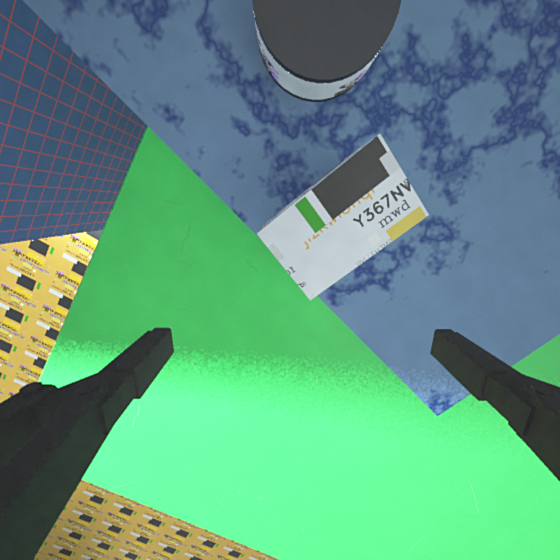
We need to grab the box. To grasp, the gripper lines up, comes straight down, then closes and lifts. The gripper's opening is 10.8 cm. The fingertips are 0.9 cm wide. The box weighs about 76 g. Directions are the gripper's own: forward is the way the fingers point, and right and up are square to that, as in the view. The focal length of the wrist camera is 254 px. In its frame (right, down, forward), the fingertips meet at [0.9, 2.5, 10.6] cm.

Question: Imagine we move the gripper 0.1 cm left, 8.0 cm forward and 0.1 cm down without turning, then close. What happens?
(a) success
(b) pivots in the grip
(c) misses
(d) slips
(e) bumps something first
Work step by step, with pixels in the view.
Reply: Open fingertips: [217, 285] and [366, 285]
Their height above the table: 4.3 cm
Way in: clear.
The fingers overlap it by 3.0 cm from their tips.
They meet a corner or a slope.
That's too steep for friction to hold.
Answer: d
